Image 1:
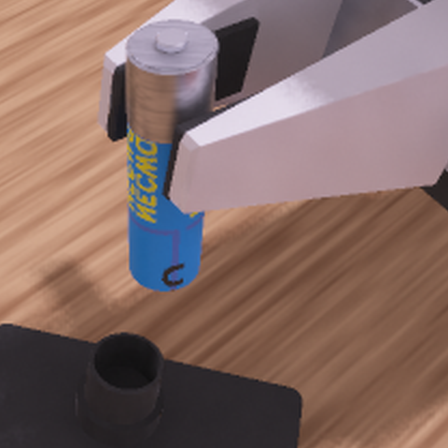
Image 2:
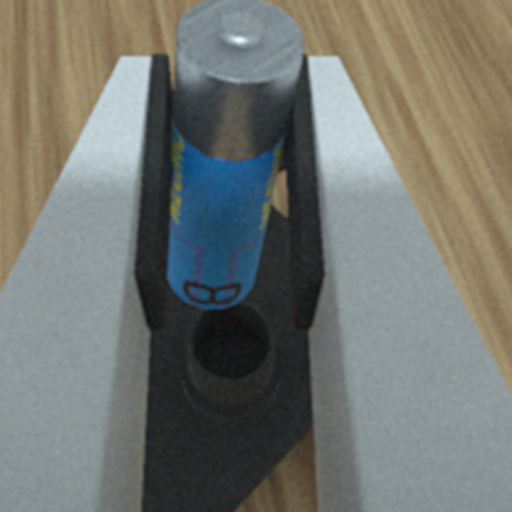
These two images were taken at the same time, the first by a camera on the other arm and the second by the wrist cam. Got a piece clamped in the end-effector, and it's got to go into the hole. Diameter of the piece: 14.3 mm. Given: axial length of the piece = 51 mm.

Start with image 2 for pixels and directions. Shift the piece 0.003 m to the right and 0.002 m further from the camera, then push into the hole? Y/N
No. Tilt the piece's back end 5 deg to the left and 5 deg nearer to the camera, pivoting on its bottom. Then make that move, and push it straight in.
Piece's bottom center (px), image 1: [164, 266]
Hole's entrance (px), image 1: [127, 361]
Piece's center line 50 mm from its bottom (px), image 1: [171, 44]
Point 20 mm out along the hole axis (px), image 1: [137, 310]
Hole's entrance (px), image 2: [230, 339]
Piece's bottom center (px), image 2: [211, 270]
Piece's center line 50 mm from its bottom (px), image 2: [240, 34]
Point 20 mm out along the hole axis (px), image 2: [231, 300]
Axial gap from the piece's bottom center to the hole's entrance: 0.037 m
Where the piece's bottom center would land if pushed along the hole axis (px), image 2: [214, 349]
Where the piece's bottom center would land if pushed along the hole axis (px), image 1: [141, 368]
